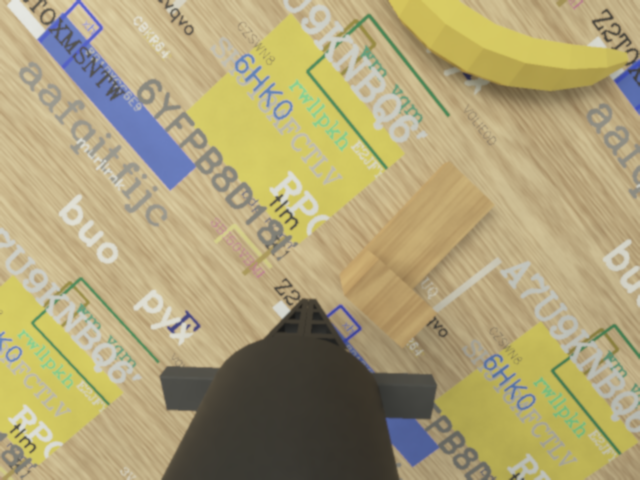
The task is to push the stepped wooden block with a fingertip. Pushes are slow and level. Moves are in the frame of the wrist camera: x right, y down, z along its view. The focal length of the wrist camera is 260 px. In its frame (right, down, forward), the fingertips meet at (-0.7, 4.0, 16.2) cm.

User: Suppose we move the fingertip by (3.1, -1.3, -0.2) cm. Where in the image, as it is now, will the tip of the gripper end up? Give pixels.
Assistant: (359, 284)

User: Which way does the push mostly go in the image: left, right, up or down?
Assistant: right

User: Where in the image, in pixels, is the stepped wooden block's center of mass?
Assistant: (397, 267)

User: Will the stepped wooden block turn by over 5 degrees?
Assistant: No.

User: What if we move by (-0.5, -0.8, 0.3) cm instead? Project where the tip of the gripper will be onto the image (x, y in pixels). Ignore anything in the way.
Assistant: (301, 289)

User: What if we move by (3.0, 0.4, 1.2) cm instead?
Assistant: (355, 305)

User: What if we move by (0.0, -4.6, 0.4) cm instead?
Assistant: (309, 230)
